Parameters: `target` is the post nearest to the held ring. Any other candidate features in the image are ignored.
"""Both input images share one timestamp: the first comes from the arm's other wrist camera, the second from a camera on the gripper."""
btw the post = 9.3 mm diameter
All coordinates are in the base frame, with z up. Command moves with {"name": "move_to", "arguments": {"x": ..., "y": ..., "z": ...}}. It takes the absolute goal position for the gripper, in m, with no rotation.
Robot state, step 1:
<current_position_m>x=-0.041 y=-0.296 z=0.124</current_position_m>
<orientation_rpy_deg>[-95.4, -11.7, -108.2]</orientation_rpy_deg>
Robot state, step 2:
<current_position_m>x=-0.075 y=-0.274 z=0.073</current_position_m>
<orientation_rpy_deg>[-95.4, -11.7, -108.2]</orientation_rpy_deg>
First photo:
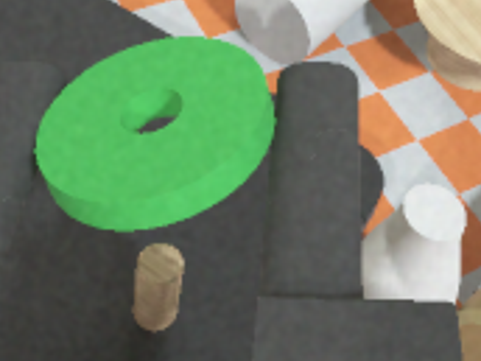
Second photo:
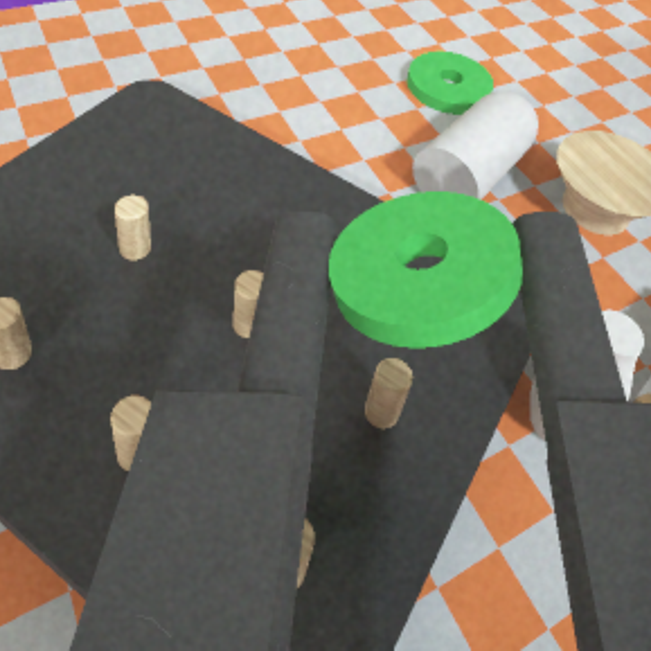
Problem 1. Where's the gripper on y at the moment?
-0.274 m

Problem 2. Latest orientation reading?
[-95.4, -11.7, -108.2]

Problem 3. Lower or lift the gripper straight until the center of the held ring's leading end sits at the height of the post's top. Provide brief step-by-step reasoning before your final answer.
Now at x=-0.075 y=-0.274 z=0.073
Move by x=0.000 y=0.000 z=-0.046
x: -0.075 + 0.000 = -0.075
y: -0.274 + 0.000 = -0.274
z: 0.073 - 0.046 = 0.027
Answer: {"name": "move_to", "arguments": {"x": -0.075, "y": -0.274, "z": 0.027}}
